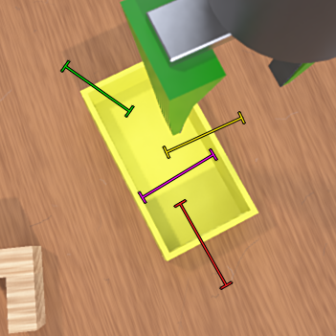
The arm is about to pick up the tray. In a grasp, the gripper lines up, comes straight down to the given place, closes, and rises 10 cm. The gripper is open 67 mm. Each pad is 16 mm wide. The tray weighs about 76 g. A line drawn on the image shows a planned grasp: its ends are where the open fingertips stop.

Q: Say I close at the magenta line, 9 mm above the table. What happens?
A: A finger hits the tray on the way in.
